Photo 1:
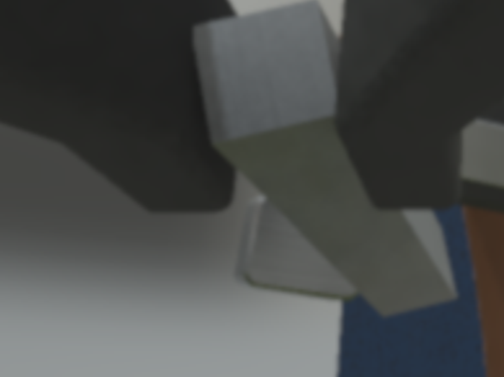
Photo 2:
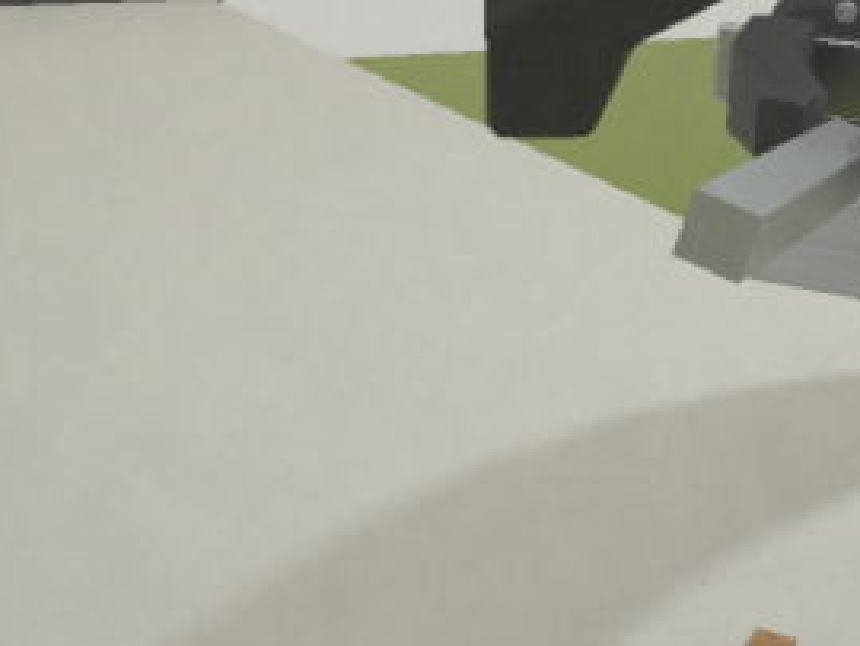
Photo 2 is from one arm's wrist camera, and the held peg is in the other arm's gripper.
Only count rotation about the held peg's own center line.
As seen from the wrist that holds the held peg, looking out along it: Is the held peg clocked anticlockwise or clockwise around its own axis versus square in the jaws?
Anticlockwise
